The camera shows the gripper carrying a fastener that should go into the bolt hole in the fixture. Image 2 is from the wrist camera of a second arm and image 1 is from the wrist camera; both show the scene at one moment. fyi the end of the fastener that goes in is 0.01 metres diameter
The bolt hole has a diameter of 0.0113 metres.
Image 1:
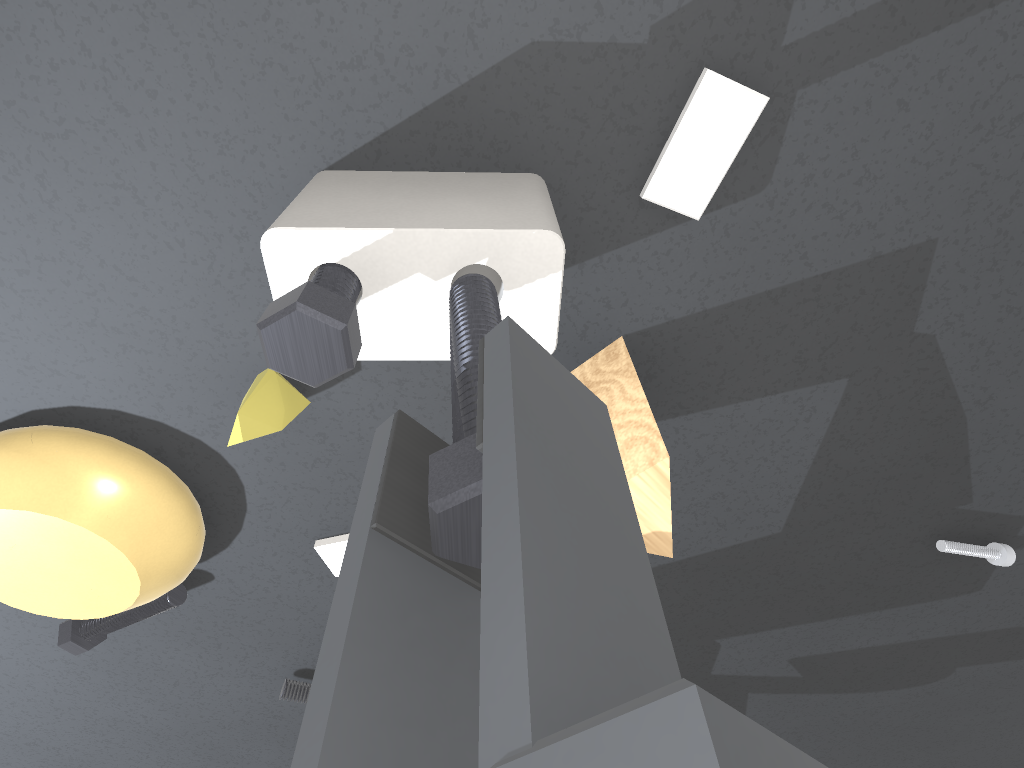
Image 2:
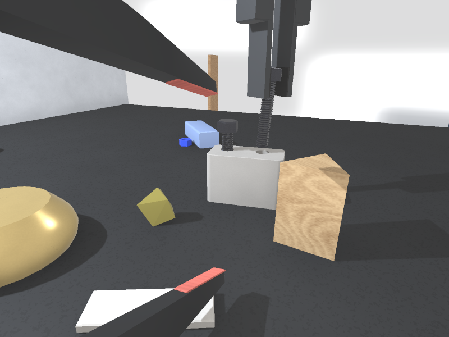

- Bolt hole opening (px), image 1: [477, 288]
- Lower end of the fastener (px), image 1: [472, 294]
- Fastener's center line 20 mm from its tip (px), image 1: [478, 346]
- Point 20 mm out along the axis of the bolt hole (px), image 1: [476, 336]
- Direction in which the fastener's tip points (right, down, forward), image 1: [-0.09, -0.59, 0.80]
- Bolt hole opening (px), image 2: [262, 152]
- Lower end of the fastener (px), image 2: [261, 146]
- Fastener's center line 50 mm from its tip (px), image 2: [269, 83]
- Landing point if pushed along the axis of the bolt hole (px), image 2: [261, 151]
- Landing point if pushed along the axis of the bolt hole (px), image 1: [473, 284]

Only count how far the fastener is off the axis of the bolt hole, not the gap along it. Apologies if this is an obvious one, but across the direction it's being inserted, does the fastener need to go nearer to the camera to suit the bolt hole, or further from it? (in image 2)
nearer

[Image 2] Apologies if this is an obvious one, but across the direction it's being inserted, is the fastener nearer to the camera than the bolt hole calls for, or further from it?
further

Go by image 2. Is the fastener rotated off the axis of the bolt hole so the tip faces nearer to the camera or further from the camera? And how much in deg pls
Further, 1°

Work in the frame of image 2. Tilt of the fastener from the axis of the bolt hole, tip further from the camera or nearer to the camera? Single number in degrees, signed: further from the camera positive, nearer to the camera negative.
+1

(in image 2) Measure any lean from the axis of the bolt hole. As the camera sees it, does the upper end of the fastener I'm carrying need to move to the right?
No

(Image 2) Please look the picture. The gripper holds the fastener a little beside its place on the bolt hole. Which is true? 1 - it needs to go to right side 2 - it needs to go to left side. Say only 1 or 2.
1
